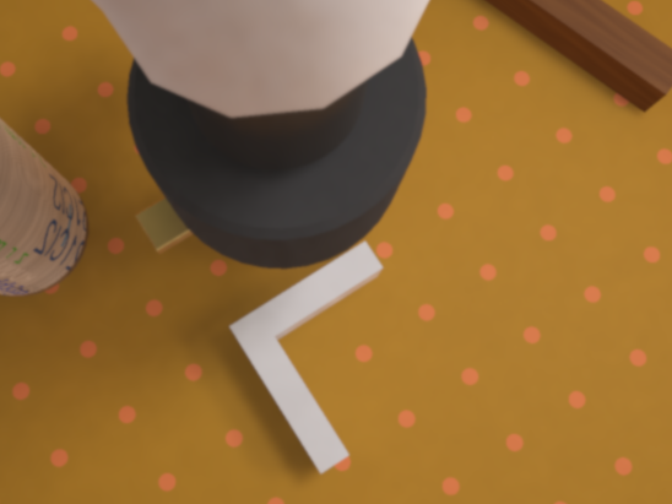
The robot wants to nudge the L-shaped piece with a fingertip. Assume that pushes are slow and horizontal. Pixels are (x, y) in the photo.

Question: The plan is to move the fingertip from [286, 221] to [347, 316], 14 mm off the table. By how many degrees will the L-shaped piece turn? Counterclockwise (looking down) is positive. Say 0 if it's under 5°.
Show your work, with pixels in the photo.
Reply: In the photo, it goes mostly down.
The center of mass is at [302, 346].
The push's line passes right of the center of mass.
Pushing down, right of the center of mass, turns it clockwise.
Answer: -21
